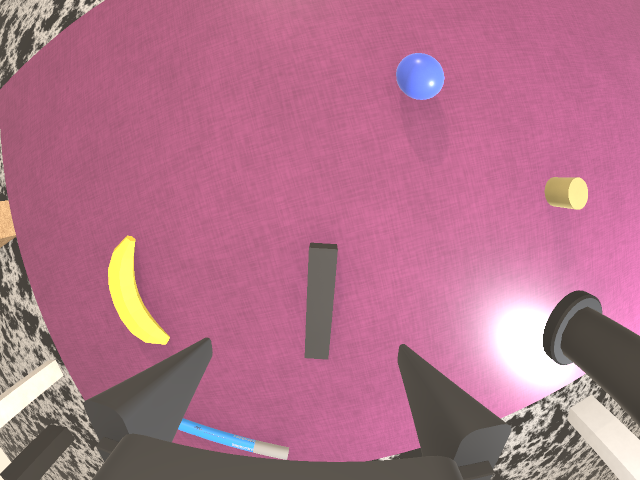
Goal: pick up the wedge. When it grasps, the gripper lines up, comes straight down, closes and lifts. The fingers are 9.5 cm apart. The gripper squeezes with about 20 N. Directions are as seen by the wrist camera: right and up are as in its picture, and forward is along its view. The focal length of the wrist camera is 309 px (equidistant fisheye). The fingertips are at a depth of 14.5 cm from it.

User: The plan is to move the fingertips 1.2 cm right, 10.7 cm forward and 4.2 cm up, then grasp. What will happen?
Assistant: It's held firmly, and lifts cleanly.

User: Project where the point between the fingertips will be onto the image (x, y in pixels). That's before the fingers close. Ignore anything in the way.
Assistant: (324, 256)

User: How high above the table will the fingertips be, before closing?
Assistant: 1.2 cm
